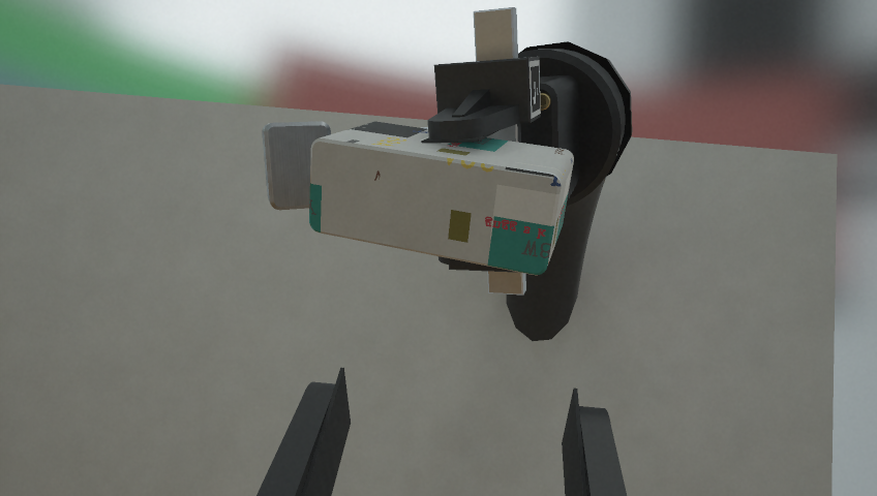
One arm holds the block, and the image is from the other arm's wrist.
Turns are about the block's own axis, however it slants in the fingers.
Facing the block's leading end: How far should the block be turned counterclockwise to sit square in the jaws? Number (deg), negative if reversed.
10.3
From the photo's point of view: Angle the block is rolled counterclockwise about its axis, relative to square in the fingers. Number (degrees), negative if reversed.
-10.3
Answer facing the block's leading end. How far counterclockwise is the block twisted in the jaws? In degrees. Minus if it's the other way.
-10.3
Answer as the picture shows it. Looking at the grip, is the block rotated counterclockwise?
no
